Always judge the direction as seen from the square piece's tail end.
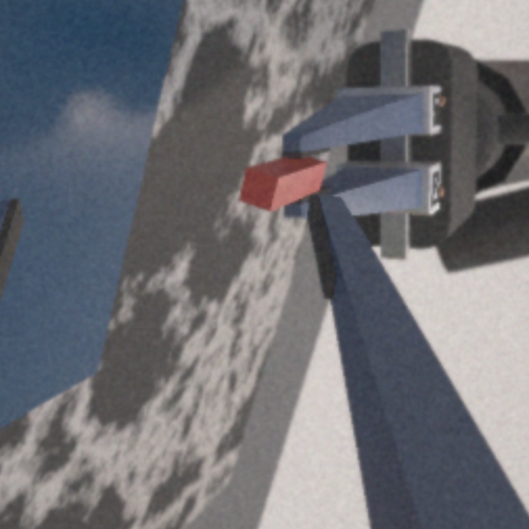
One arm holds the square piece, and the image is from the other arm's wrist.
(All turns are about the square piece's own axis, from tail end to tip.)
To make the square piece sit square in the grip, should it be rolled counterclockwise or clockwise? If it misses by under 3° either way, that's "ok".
clockwise
